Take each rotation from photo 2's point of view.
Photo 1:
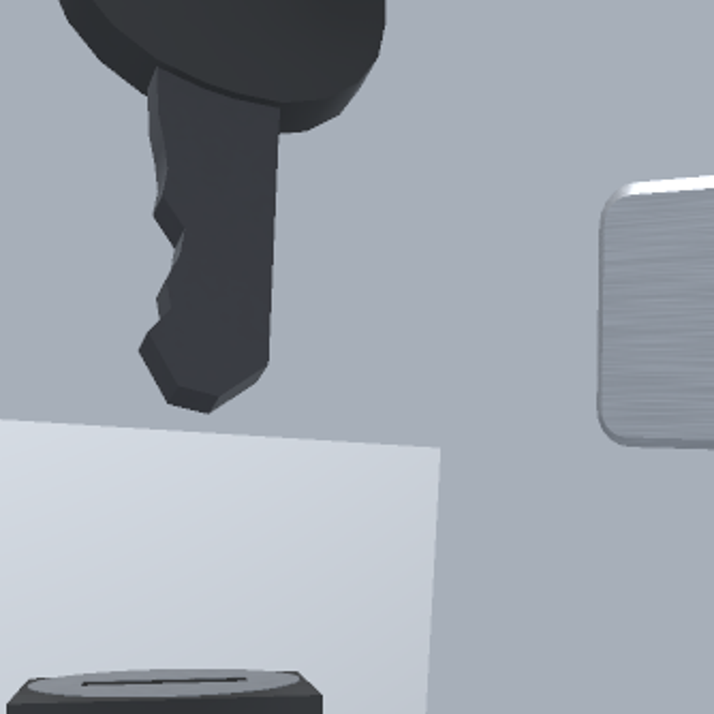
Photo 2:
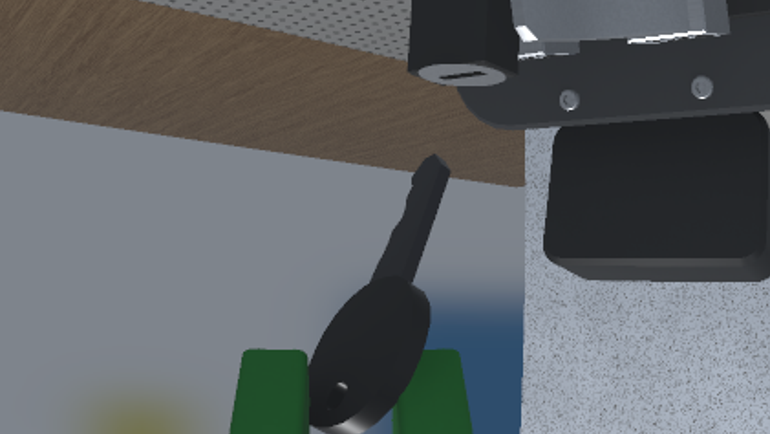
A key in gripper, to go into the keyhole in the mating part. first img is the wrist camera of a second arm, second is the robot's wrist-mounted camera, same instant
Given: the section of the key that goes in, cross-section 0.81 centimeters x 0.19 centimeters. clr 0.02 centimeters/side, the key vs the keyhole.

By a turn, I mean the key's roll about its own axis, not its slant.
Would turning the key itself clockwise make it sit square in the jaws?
no
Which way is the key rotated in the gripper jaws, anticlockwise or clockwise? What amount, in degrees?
35° clockwise
